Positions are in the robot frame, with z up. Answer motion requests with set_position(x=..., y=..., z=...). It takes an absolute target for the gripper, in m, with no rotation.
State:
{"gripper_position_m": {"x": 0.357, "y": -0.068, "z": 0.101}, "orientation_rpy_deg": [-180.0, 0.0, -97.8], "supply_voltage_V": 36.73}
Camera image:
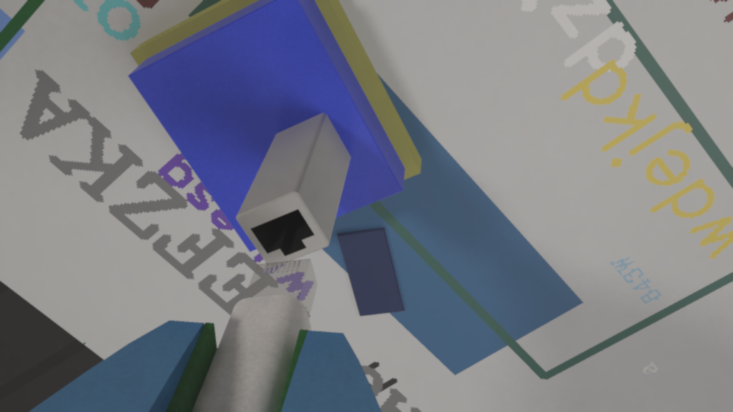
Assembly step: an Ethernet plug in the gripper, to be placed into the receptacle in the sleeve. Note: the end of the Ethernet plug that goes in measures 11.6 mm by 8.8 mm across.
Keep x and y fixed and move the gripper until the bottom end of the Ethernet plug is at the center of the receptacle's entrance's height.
set_position(x=0.357, y=-0.068, z=0.092)
